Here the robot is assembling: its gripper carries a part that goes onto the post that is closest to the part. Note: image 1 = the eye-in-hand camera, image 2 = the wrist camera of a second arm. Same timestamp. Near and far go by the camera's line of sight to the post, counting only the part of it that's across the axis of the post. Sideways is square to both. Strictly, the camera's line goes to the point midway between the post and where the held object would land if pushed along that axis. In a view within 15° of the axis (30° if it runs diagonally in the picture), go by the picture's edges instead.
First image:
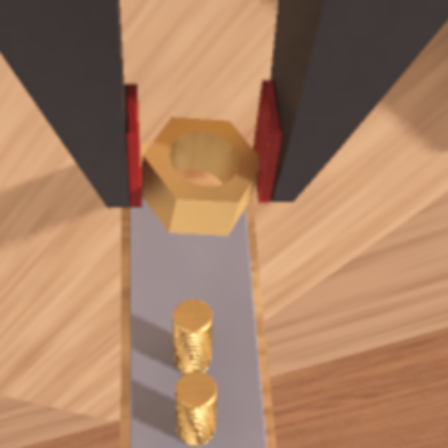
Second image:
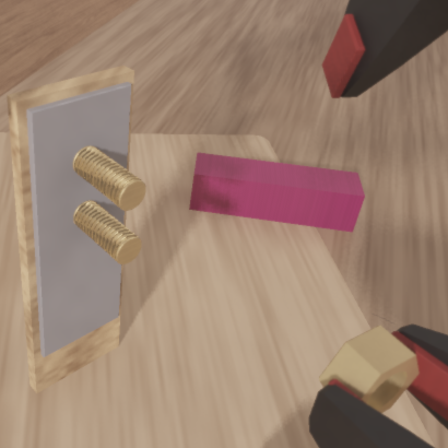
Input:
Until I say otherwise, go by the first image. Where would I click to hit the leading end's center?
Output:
(194, 194)
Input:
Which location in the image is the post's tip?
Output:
(196, 388)
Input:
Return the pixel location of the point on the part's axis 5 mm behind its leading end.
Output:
(200, 173)
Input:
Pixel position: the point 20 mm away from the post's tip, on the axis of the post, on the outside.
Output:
(196, 346)
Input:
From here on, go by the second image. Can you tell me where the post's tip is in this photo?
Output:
(133, 196)
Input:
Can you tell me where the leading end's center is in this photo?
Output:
(352, 359)
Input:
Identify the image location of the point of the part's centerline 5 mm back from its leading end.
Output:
(371, 378)
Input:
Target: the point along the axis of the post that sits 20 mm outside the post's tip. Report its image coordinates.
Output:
(182, 233)
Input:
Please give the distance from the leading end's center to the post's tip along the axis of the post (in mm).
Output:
69.5
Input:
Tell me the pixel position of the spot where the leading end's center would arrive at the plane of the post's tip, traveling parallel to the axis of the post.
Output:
(134, 196)
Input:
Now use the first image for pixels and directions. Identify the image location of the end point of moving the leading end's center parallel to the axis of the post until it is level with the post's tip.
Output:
(193, 387)
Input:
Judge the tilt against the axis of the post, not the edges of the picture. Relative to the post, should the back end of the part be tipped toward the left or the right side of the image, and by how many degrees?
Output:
Toward the left side, 9 degrees
